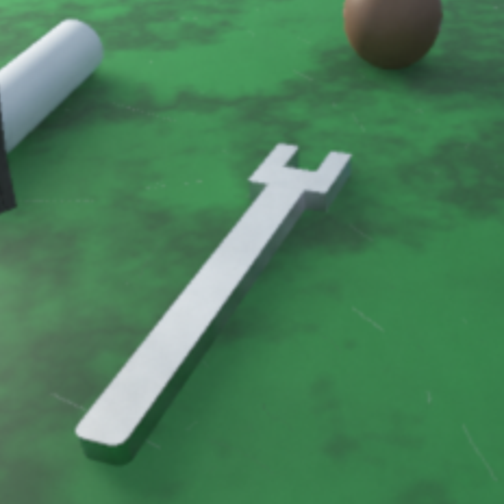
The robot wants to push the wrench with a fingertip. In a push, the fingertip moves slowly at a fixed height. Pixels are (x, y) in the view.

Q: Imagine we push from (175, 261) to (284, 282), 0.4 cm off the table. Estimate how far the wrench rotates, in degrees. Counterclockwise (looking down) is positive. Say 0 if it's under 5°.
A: 22
